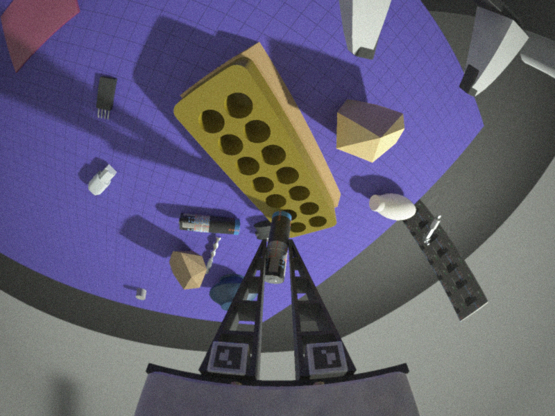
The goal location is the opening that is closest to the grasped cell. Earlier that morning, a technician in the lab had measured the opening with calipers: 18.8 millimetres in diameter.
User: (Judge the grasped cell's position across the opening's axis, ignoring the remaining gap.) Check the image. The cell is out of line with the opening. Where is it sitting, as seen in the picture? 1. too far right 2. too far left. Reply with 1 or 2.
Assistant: 2
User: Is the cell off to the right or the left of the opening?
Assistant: It's off to the left.
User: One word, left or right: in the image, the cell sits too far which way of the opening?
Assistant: left
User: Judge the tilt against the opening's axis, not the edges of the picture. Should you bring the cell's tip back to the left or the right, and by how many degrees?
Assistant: The left, 5°
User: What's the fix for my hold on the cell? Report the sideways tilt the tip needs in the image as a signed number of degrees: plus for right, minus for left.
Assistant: -5°
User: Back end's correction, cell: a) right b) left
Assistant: a
